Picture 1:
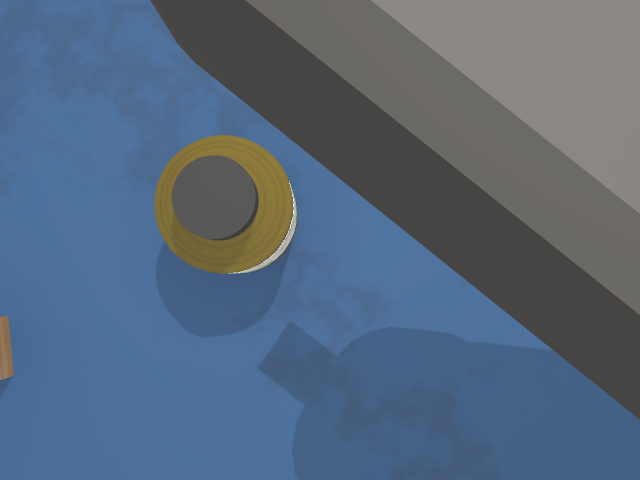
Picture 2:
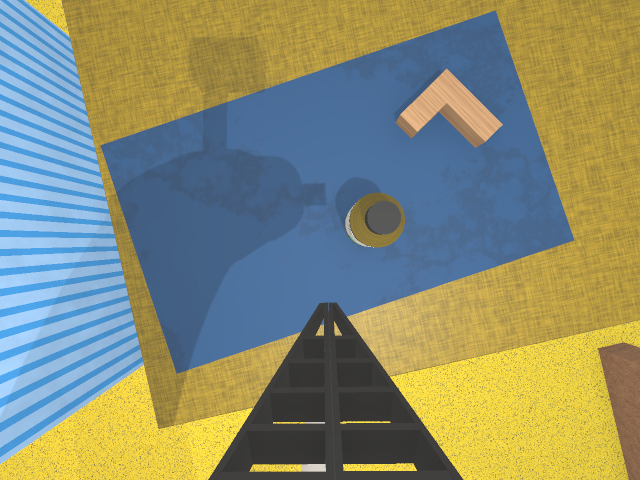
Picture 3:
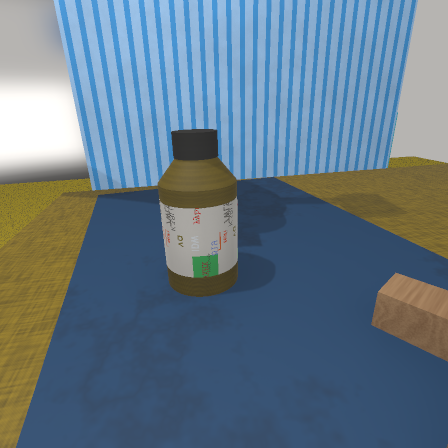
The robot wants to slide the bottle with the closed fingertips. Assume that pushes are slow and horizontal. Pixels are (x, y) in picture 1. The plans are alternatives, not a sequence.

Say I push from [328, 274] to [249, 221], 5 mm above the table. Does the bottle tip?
No.

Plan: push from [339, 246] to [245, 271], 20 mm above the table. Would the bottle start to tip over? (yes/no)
no

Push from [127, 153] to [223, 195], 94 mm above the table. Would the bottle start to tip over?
Yes

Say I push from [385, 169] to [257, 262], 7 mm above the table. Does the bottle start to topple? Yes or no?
No
